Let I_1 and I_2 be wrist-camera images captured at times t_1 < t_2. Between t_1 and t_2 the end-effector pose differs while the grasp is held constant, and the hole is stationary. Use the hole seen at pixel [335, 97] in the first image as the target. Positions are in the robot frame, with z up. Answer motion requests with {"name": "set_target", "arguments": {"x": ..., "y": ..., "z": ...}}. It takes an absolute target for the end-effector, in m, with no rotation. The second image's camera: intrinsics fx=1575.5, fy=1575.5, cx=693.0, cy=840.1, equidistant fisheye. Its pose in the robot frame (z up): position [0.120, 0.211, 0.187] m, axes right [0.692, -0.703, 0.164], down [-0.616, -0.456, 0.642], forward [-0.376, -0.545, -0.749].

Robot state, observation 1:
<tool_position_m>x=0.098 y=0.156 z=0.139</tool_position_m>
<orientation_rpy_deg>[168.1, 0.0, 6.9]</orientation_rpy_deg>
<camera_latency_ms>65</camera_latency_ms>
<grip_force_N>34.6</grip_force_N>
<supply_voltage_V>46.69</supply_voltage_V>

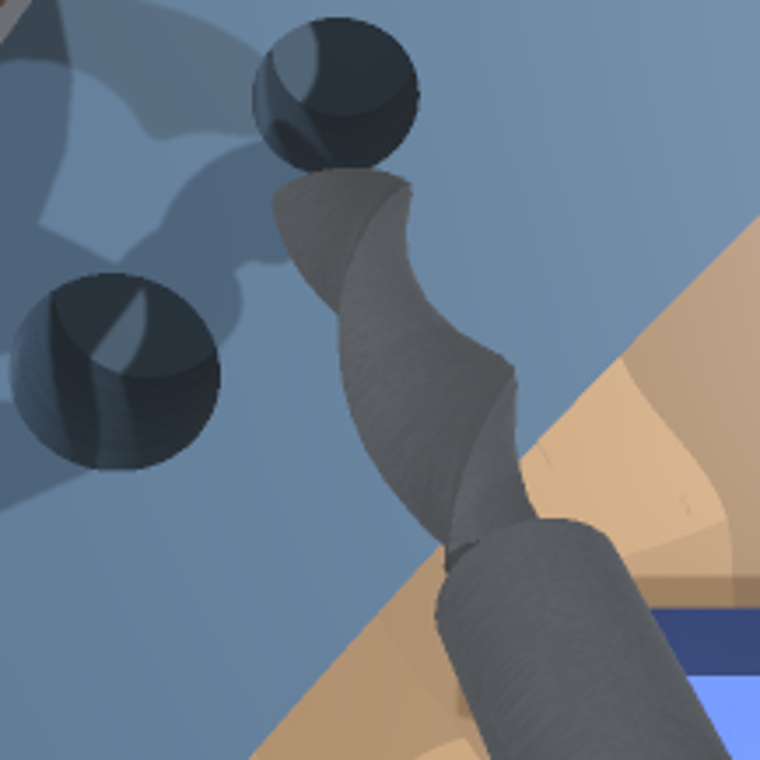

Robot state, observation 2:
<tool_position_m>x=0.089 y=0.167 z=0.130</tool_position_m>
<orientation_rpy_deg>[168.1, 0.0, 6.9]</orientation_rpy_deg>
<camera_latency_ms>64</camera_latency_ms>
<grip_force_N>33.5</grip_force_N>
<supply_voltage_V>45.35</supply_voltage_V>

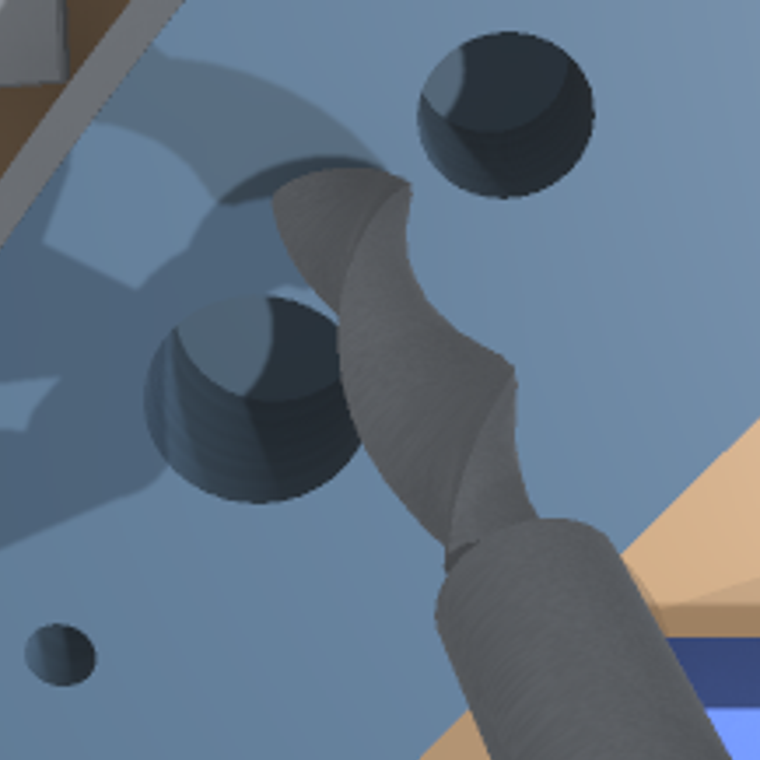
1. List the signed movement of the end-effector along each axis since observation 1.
x=-0.009 y=0.011 z=-0.009
